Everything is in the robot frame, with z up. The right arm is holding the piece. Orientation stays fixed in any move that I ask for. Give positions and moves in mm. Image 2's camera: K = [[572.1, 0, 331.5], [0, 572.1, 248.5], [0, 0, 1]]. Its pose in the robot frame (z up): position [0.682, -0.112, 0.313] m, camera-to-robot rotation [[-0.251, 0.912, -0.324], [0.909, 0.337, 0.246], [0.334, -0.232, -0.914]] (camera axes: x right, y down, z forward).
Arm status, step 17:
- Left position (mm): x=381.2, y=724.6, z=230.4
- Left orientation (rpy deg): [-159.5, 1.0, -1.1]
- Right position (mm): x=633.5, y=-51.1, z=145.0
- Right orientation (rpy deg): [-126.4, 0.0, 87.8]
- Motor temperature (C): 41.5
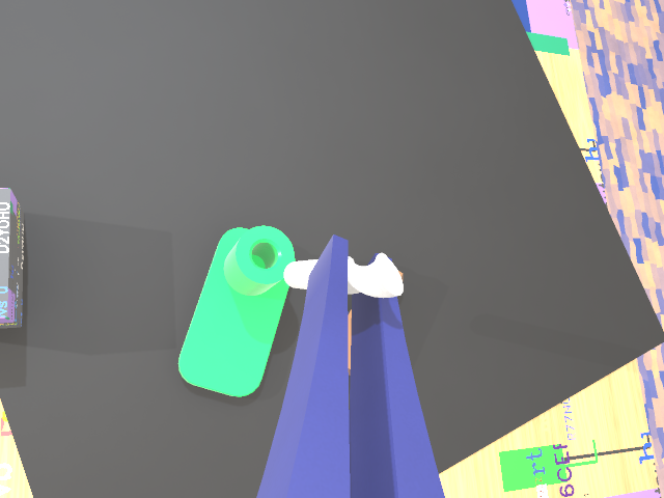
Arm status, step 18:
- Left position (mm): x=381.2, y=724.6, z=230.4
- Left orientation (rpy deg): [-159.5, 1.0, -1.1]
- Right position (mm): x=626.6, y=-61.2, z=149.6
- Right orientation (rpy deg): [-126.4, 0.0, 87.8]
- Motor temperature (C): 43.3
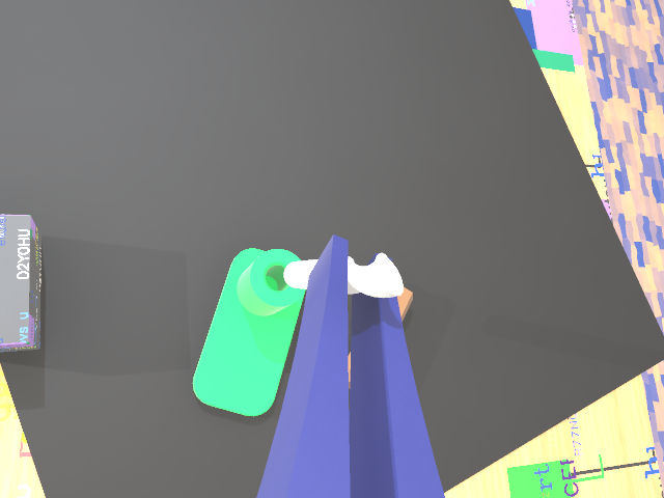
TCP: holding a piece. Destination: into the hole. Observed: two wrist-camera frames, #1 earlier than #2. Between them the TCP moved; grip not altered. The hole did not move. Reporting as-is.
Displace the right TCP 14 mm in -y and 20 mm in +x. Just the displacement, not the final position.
x=20.0, y=-14.0, z=0.0
